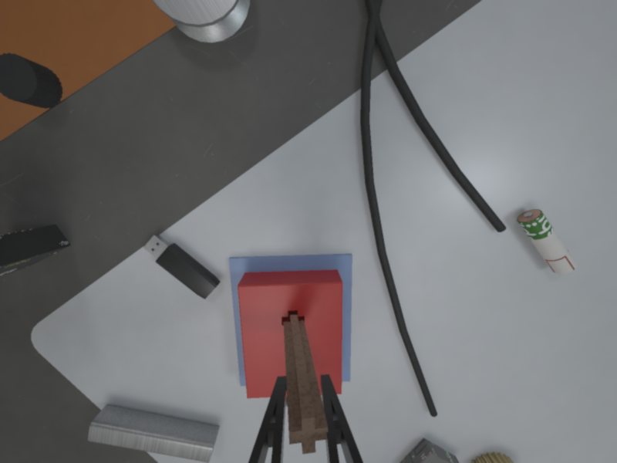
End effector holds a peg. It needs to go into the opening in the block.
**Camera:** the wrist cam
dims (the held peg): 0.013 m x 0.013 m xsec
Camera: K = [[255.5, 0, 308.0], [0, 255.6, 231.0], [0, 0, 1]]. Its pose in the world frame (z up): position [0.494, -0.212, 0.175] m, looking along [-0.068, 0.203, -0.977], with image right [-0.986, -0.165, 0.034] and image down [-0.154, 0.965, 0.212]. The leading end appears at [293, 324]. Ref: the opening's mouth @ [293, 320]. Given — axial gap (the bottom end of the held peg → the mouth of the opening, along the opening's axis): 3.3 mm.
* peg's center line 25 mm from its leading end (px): [296, 346]
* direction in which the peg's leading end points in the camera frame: [-0.12, -0.11, 0.99]
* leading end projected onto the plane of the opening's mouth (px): [293, 321]
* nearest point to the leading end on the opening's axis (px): [292, 323]
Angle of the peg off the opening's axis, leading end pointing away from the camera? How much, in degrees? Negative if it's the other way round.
5.9
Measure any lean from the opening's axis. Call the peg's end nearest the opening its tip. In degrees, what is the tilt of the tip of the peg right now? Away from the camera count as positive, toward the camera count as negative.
+5.9°
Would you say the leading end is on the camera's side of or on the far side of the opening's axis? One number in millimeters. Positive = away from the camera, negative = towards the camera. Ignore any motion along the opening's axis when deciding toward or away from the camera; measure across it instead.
0.6
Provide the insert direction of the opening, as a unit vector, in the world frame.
[0.00, 0.00, -1.00]
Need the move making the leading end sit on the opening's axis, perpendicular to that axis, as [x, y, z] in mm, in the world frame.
[0.7, -0.5, 0.0]
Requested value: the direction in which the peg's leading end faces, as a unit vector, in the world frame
[0.07, 0.11, -0.99]
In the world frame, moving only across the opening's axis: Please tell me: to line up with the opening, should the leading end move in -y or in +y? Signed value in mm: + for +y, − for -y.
-0.5
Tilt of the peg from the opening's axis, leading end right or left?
left
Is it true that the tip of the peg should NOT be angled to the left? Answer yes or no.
yes
